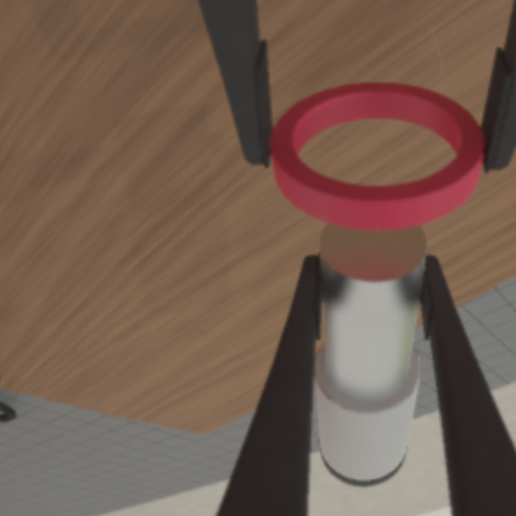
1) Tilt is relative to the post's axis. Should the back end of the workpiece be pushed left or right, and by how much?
Right, 2.1°
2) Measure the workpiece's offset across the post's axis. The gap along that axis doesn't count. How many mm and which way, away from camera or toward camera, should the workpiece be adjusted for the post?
5.4 mm away from the camera.
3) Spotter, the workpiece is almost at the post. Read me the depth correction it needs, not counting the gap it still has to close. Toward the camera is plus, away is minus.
-5.4 mm
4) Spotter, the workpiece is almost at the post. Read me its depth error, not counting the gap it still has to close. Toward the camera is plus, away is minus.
+5.4 mm
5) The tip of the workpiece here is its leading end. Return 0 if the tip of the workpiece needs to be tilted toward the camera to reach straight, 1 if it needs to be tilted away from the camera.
1
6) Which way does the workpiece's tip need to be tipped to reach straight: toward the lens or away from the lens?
Away from the lens, by 3.3°.
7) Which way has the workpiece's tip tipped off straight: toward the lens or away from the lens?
Toward the lens, by 3.3°.
